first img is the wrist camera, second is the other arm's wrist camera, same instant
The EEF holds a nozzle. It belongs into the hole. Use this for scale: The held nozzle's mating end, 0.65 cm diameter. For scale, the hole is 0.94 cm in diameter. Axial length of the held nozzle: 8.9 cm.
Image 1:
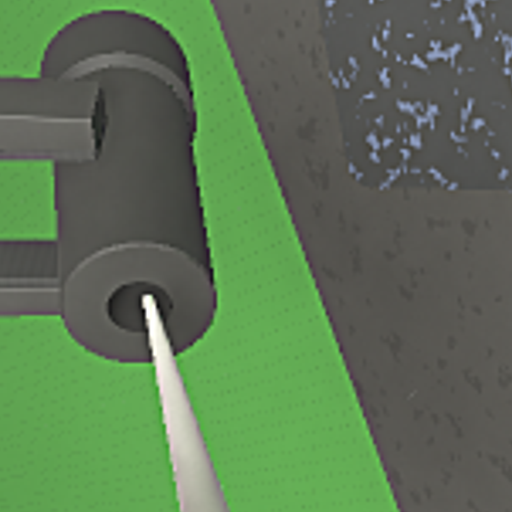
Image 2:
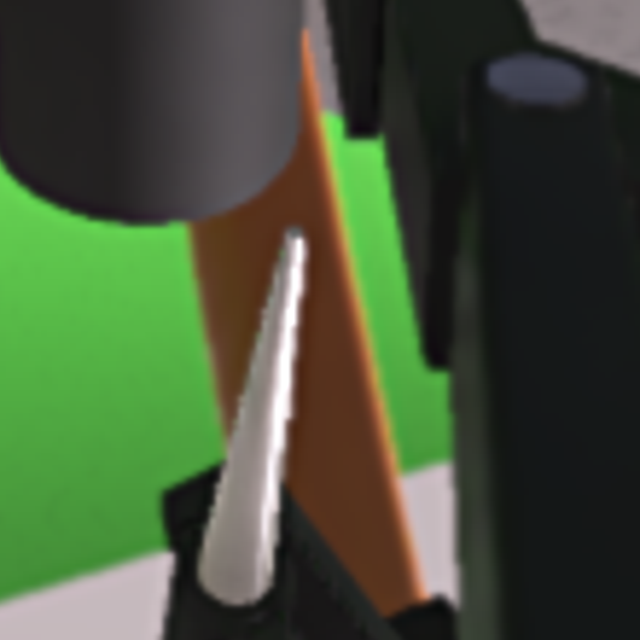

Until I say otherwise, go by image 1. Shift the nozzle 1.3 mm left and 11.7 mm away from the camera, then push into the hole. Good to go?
Not yet. Swing the nozzle's tail end 6° left and 4° towards the camera, pivoting on its leading end. Then make that move, and slide it straight in.
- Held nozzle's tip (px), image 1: [148, 299]
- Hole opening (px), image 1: [139, 307]
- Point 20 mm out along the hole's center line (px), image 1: [149, 404]
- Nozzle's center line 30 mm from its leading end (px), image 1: [194, 471]
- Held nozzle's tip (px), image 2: [295, 232]
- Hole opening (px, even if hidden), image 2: [143, 122]
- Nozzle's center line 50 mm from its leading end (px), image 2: [228, 608]
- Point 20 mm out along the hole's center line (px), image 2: [141, 322]
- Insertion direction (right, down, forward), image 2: [0.02, -0.85, -0.52]
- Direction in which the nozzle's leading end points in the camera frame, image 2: [0.09, -0.79, -0.60]
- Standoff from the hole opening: 12.3 mm
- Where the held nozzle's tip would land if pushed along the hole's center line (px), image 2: [302, 108]
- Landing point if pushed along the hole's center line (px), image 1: [141, 241]

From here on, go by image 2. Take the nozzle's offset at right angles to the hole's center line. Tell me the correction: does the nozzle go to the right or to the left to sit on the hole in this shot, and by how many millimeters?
To the left, 11.6 millimeters

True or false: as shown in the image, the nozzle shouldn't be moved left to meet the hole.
False
